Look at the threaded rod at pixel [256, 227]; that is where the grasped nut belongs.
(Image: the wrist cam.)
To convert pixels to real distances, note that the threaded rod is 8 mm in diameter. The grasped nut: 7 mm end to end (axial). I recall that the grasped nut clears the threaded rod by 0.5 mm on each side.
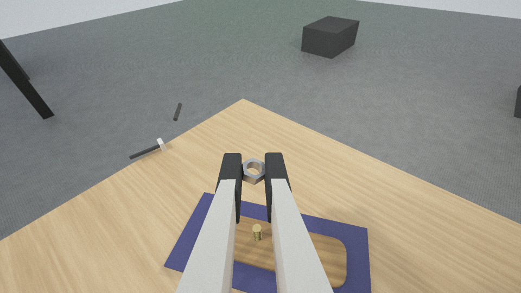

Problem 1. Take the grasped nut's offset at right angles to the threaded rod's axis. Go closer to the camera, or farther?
Farther.
